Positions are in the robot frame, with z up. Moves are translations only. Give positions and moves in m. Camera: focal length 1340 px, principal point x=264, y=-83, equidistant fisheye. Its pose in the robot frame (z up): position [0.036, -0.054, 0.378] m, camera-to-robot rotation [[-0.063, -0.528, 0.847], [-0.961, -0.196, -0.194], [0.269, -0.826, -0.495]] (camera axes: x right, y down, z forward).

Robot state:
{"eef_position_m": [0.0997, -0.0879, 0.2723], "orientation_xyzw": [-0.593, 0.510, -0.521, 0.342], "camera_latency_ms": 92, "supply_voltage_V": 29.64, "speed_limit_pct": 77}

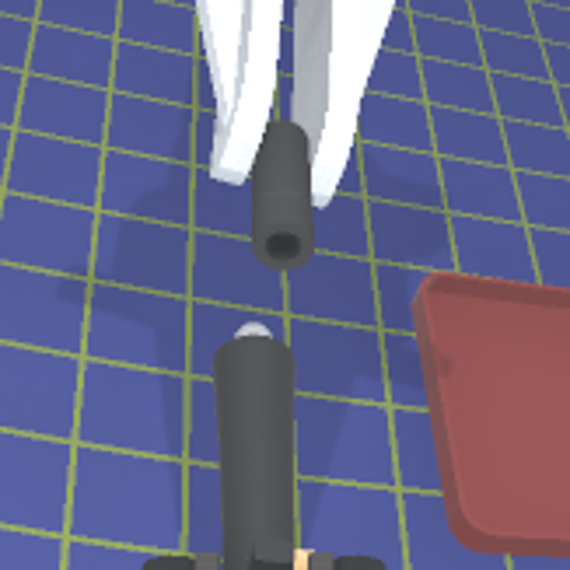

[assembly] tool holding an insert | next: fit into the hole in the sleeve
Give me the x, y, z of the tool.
[0.0997, -0.0879, 0.2723]
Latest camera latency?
92 ms
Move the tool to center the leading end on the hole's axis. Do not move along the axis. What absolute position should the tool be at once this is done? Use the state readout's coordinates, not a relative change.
[0.0989, -0.0927, 0.2686]
